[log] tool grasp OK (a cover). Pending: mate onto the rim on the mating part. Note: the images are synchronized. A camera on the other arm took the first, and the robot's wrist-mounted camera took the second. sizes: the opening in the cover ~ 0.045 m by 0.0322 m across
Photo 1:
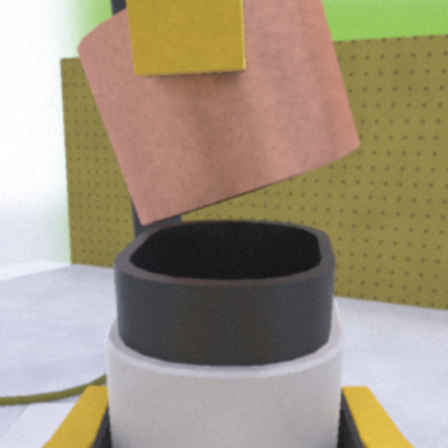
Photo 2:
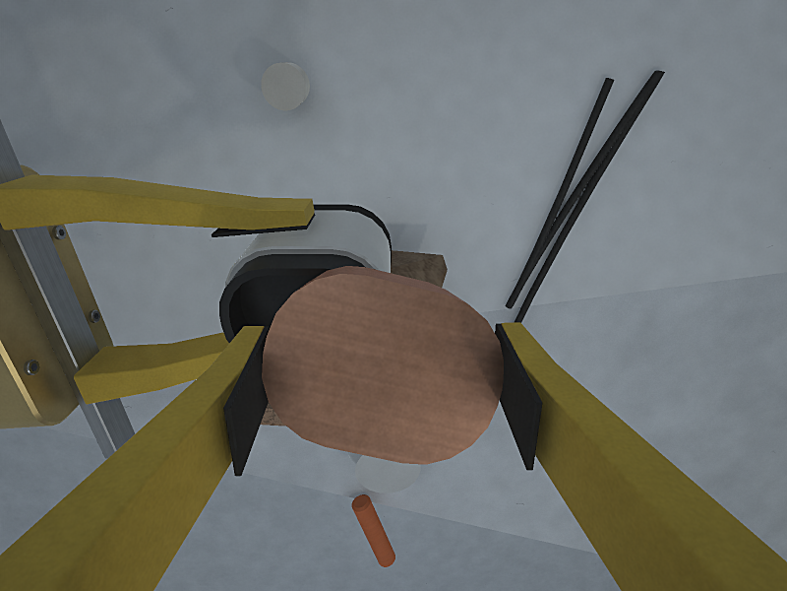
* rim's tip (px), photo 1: (229, 245)
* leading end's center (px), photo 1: (255, 183)
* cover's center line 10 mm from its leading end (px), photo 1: (237, 127)
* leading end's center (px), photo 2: (381, 342)
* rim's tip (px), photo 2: (300, 321)
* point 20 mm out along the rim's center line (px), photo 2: (284, 362)
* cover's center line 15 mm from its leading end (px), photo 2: (382, 356)
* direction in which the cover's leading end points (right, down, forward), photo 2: [-0.05, -0.12, 0.99]
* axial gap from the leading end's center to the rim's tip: 6.4 mm
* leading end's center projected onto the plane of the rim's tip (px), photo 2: (381, 329)
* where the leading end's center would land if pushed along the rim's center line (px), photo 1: (254, 219)
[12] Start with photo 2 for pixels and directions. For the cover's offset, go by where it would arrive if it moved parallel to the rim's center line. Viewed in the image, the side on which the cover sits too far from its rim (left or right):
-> Right
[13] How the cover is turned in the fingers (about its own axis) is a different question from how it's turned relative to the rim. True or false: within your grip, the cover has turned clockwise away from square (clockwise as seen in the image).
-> True
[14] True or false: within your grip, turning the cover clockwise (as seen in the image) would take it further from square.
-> True
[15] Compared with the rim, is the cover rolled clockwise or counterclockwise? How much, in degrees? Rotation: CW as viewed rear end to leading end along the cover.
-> clockwise, 14 deg
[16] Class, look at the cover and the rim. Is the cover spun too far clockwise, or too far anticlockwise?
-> clockwise
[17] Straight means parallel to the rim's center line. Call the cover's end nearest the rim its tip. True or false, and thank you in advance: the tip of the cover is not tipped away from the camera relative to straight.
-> False
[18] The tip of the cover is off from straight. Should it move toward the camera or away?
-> toward
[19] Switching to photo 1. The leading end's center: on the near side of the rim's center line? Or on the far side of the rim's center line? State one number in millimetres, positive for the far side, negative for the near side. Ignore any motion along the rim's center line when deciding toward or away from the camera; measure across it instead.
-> 21.7
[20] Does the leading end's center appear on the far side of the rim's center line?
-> yes
